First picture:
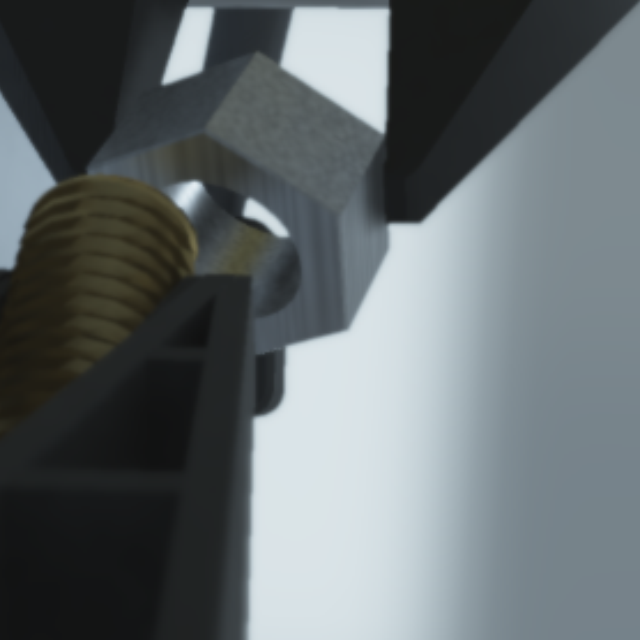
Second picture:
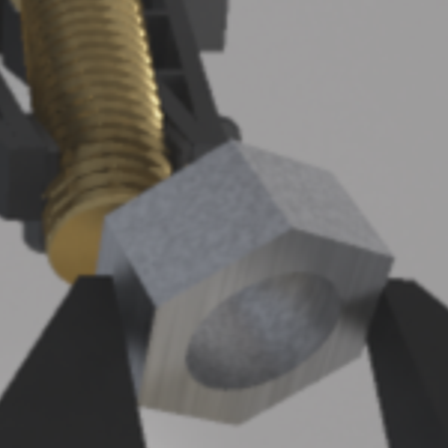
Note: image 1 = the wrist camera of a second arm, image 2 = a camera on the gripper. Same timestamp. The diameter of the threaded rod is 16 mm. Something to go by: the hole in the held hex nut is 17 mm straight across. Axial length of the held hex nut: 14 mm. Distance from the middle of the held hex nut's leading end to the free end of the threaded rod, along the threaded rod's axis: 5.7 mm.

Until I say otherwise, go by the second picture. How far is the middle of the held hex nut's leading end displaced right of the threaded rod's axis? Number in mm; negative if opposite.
10

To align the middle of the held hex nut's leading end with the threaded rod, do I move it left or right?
Left

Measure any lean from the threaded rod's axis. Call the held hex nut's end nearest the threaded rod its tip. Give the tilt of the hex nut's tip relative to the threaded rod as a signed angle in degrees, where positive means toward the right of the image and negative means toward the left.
-16°

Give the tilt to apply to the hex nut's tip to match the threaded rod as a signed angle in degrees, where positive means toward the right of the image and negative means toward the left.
+16°

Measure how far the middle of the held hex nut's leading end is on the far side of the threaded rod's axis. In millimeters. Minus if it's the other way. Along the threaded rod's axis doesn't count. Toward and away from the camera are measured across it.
-4
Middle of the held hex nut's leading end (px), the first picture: (218, 252)
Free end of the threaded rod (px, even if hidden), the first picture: (112, 237)
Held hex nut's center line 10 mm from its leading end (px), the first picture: (256, 192)
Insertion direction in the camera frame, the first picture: [0.06, 0.67, -0.74]
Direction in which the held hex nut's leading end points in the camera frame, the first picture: [-0.22, 0.64, -0.73]
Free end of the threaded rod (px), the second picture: (115, 249)
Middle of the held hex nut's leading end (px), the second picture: (207, 243)
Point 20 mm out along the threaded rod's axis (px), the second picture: (134, 384)
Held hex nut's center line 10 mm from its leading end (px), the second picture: (248, 308)
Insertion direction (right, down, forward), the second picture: [0.02, -0.71, 0.70]
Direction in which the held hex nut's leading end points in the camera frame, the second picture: [-0.27, -0.69, 0.68]
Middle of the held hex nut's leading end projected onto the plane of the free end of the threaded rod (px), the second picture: (199, 207)
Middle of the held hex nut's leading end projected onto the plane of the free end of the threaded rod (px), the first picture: (213, 291)
